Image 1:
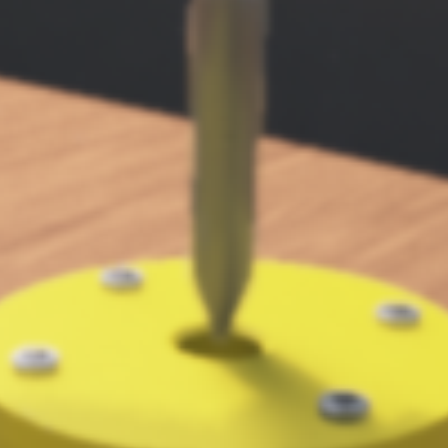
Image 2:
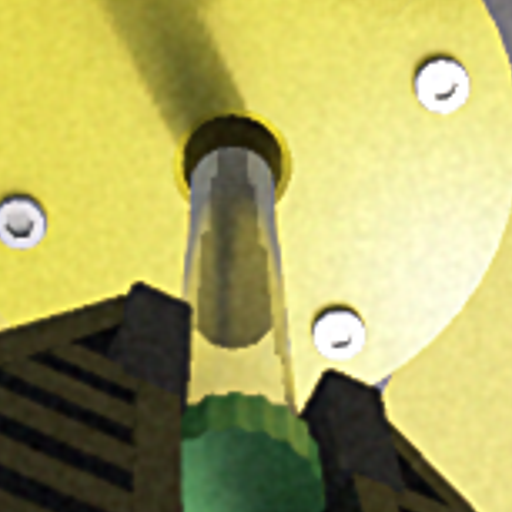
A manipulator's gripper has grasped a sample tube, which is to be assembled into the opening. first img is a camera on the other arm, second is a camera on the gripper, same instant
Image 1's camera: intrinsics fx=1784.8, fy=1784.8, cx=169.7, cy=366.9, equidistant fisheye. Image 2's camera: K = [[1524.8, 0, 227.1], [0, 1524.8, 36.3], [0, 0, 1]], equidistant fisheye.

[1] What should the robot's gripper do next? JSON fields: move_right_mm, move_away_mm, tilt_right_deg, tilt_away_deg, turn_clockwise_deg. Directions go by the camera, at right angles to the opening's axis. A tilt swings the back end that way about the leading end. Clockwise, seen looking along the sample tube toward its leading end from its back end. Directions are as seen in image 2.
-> {"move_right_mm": 0.0, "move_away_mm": -0.1, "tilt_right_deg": 0, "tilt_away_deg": 0, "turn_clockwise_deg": 0}
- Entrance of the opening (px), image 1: (220, 340)
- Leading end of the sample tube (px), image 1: (220, 339)
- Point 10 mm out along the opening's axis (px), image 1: (222, 263)
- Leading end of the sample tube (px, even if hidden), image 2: (232, 167)
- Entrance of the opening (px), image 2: (232, 166)
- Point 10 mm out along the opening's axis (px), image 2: (232, 193)
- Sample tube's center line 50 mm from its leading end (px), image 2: (233, 345)
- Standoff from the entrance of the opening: 0 mm
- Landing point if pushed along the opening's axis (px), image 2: (232, 167)
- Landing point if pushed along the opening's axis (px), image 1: (220, 340)
